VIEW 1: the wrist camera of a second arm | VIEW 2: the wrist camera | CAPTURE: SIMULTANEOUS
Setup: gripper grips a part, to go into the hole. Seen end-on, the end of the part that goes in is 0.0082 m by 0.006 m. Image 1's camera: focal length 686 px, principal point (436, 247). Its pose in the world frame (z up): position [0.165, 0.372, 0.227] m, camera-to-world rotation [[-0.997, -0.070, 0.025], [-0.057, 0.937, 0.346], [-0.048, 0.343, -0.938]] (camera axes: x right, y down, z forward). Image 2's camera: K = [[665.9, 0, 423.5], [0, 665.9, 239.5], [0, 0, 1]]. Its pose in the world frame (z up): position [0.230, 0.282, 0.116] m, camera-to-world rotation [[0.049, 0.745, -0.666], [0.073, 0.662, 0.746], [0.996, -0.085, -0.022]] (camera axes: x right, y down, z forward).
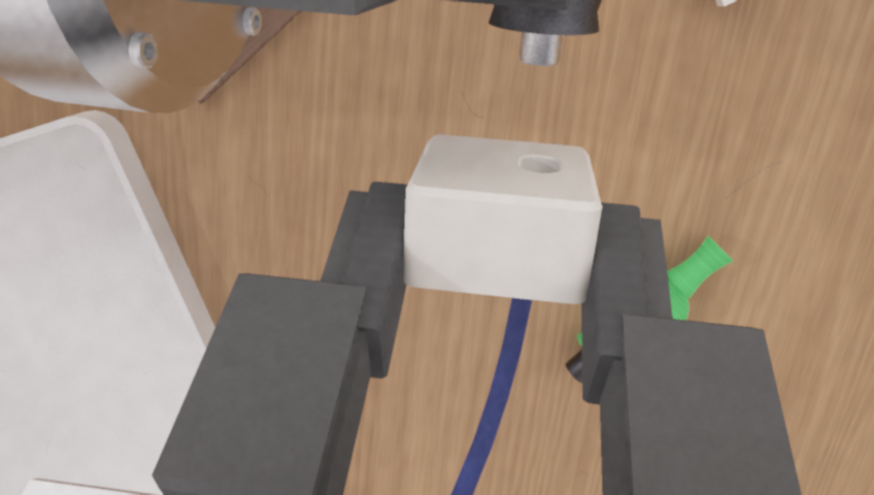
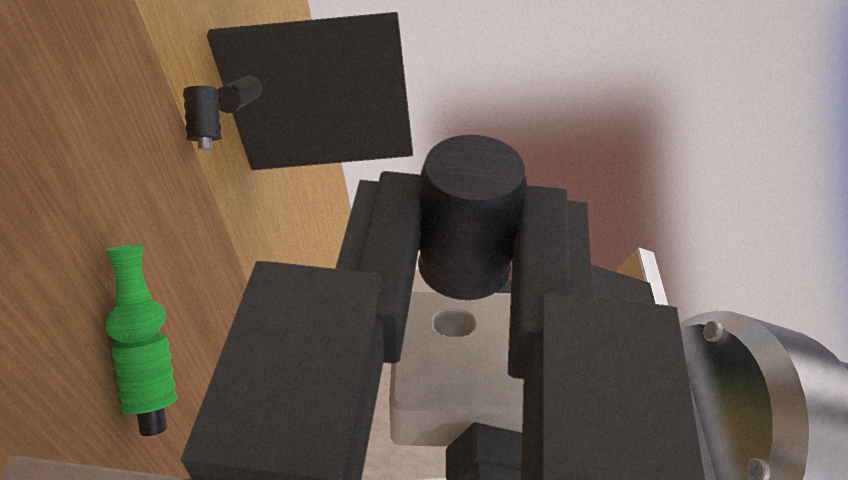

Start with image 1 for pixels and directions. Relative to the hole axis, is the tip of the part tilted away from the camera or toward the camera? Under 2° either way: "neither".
neither
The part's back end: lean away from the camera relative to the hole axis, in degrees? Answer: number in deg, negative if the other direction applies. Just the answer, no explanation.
0
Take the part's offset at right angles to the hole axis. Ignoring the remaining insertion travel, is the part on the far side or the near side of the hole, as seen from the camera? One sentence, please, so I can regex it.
It is on the near side.
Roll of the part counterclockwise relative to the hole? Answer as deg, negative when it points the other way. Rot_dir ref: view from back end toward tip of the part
-6
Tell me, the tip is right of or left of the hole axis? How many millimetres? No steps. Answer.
2.0 mm left
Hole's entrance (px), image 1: (540, 163)
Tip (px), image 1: (539, 60)
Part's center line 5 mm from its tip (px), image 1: (543, 26)
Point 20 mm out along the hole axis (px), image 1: (555, 35)
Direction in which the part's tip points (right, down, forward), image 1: [-0.05, 0.90, 0.43]
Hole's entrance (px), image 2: (453, 322)
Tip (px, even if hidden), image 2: (462, 281)
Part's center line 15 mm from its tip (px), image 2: (468, 226)
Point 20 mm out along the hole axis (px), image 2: (460, 260)
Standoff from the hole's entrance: 16.3 mm
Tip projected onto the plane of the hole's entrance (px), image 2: (457, 330)
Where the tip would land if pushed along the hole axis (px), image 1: (527, 163)
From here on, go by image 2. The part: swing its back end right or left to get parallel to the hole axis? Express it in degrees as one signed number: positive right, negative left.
0
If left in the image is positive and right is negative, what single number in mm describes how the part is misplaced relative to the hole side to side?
-0.9 mm
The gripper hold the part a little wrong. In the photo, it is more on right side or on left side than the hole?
Right side
